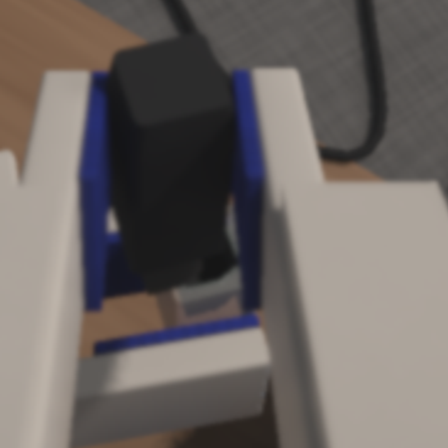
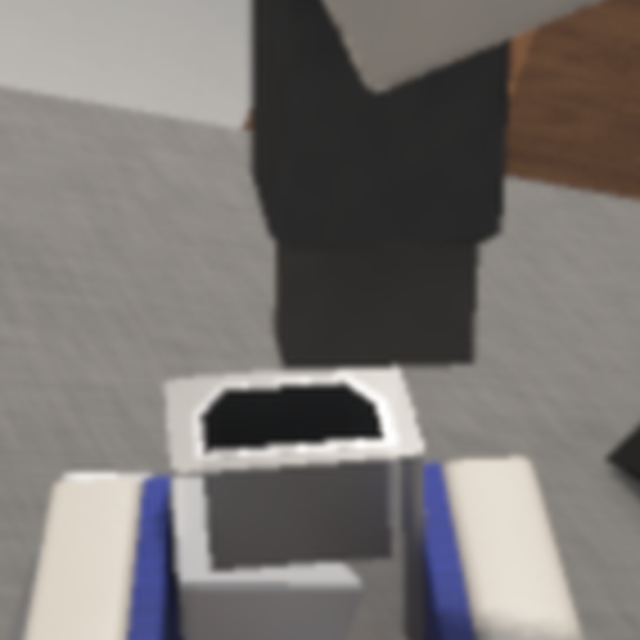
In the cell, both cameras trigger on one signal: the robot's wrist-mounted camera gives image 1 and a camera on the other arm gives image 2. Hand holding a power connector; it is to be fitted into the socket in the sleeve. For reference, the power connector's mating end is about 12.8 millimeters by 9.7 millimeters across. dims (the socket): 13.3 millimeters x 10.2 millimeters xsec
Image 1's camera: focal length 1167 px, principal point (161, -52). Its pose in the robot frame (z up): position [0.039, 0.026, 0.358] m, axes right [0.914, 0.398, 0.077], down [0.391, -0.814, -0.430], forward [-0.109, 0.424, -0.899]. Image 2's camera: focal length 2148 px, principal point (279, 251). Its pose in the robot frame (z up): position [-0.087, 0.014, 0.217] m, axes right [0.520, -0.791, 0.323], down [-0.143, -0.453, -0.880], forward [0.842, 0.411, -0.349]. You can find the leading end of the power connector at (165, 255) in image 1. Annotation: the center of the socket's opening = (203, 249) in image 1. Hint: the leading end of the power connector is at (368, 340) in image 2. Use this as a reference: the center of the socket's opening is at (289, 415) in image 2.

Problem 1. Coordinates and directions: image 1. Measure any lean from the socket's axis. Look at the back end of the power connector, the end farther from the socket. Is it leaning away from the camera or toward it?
Toward it

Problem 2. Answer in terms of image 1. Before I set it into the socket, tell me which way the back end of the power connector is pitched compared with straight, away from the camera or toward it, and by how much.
Toward the camera by 3°

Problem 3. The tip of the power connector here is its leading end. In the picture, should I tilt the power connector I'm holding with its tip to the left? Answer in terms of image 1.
No

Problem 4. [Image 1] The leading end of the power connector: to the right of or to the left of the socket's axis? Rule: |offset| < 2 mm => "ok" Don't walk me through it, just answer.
left

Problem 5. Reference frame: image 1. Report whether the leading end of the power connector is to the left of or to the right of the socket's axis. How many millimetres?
7 mm left

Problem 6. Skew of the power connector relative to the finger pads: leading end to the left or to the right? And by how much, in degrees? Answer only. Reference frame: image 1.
2 deg left

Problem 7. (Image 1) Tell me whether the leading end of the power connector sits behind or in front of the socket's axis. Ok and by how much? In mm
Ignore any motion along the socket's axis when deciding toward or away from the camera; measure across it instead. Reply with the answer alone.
7 mm in front

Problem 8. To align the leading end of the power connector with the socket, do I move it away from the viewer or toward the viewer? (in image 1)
away
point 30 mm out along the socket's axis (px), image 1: (205, 145)
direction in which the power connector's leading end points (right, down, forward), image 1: [-0.02, 0.69, 0.72]
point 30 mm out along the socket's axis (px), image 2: (272, 21)
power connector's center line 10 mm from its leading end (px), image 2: (371, 203)
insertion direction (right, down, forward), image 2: [0.04, 0.92, 0.39]
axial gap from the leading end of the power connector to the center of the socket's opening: 10 mm
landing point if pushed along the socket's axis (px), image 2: (371, 463)
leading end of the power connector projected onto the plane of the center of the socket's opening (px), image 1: (165, 285)
